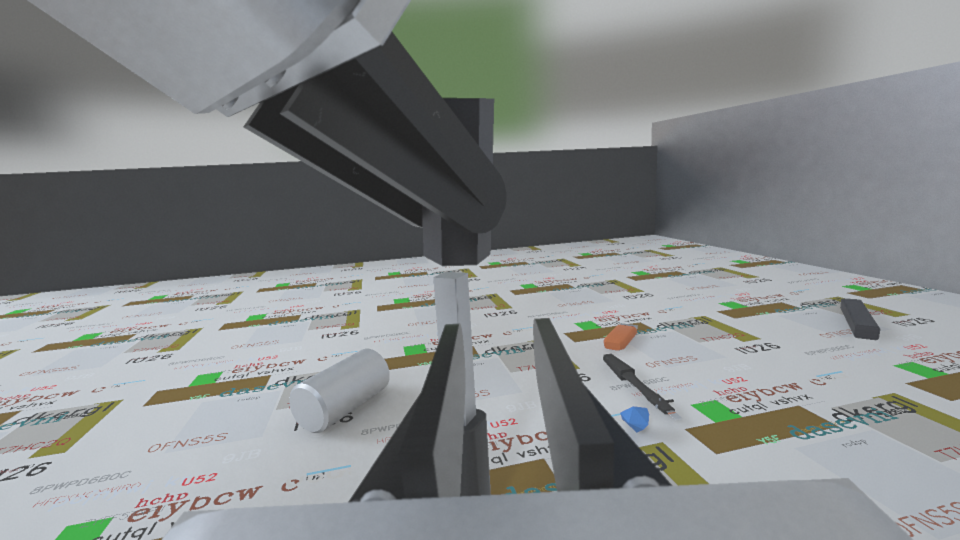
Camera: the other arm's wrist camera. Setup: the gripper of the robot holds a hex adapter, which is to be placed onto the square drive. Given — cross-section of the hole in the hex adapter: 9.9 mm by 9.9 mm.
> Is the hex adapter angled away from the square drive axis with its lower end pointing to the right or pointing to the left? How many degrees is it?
left, 3°
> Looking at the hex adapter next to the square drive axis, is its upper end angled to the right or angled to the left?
right
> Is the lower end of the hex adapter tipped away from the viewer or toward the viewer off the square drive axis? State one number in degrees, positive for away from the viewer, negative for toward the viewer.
9
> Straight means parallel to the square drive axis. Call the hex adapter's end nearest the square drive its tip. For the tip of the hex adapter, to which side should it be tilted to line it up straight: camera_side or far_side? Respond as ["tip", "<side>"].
["tip", "camera_side"]
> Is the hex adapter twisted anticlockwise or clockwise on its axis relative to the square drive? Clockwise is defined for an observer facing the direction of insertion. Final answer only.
anticlockwise
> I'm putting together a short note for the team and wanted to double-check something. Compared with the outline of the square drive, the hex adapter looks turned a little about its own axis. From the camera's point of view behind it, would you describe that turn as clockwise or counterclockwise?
Counterclockwise
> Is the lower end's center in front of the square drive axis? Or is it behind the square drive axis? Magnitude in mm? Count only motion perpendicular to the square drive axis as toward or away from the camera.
in front, 8 mm
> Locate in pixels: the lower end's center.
[457, 256]
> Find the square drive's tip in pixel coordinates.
[450, 275]
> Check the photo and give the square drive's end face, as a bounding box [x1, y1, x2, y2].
[432, 271, 468, 279]
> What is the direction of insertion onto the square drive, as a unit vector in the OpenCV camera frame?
[0.05, 0.98, 0.21]
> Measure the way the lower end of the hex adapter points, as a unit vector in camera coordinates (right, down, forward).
[-0.01, 0.93, 0.36]
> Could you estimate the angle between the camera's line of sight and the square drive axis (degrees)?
77°
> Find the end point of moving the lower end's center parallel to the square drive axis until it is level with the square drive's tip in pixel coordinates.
[459, 280]
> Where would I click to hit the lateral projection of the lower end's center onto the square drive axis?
[449, 252]
